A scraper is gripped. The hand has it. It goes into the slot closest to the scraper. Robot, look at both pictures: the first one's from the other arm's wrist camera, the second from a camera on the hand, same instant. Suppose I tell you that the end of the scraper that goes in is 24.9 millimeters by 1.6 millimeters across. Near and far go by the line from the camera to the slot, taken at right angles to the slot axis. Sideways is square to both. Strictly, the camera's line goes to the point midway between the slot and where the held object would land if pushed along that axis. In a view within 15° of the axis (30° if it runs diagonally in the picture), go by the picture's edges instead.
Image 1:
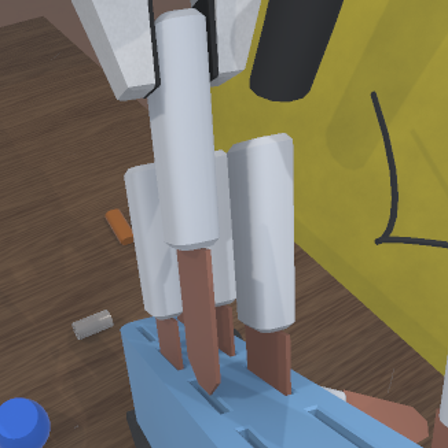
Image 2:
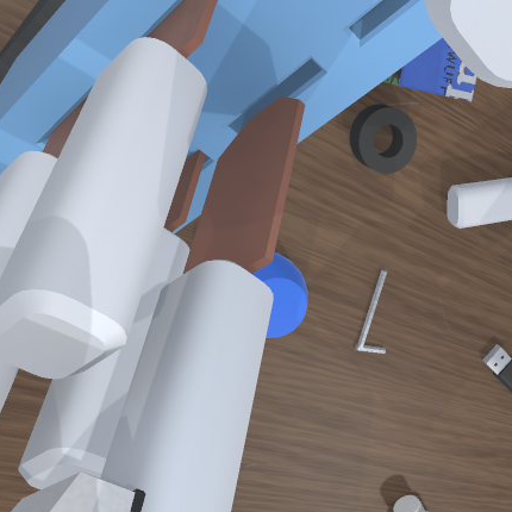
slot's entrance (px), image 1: (208, 393)
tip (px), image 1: (204, 389)
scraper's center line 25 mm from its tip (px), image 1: (198, 322)
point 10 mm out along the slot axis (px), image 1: (205, 368)
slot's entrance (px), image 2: (272, 101)
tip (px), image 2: (266, 109)
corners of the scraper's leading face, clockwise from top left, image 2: (249, 119), (280, 96), (283, 98), (252, 122)
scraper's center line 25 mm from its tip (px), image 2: (245, 188)
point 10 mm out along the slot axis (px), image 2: (265, 131)
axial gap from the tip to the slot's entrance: 0.9 mm
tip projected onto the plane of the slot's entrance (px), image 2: (266, 106)
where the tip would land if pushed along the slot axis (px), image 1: (205, 391)
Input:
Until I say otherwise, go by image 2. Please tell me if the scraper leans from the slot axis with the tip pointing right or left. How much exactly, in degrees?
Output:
1° right
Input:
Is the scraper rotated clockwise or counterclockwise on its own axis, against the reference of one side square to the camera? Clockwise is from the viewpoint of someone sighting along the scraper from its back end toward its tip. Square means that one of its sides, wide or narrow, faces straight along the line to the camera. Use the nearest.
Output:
clockwise
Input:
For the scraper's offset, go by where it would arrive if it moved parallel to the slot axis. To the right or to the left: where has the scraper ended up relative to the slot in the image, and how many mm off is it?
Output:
To the left, 0.9 mm
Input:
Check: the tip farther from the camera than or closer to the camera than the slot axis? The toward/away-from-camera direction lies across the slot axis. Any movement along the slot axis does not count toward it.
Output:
farther
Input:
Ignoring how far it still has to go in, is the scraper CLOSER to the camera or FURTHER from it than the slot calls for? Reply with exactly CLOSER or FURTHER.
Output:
FURTHER
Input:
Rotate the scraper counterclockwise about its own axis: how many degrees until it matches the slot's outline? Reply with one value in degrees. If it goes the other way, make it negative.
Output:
+1
